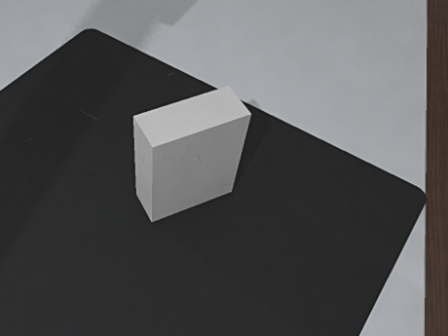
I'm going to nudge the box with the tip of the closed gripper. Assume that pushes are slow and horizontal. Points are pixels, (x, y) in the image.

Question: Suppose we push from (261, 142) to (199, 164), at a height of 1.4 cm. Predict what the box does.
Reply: It slides, and turns counterclockwise by about 25° (seen from above).
